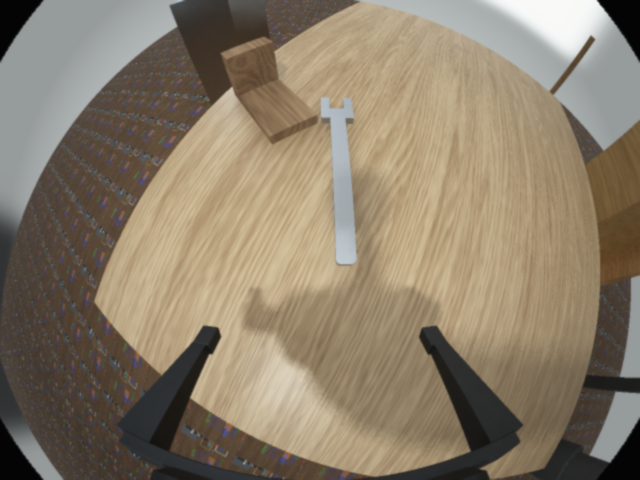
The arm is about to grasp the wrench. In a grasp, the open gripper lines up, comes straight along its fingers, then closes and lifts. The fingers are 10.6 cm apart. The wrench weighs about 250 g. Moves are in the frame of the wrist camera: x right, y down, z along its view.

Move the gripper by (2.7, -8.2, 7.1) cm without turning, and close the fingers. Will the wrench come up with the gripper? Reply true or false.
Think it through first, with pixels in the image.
Open fingertips: (287, 198) and (415, 200)
Their height above the table: 2.0 cm
Way in: clear.
Between the pads: nothing. They close 1.1 cm short of it.
Answer: false

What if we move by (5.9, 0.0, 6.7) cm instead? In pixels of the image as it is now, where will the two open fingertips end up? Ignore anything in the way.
(327, 302) and (447, 296)

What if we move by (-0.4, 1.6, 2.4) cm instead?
(232, 339) and (396, 341)

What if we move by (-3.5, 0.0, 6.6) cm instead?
(214, 298) and (342, 302)

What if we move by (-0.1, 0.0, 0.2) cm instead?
(220, 330) and (416, 330)

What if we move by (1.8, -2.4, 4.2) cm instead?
(268, 277) and (420, 276)

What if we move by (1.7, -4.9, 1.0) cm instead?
(251, 240) and (443, 240)

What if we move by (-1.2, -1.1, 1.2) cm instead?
(208, 305) and (394, 308)
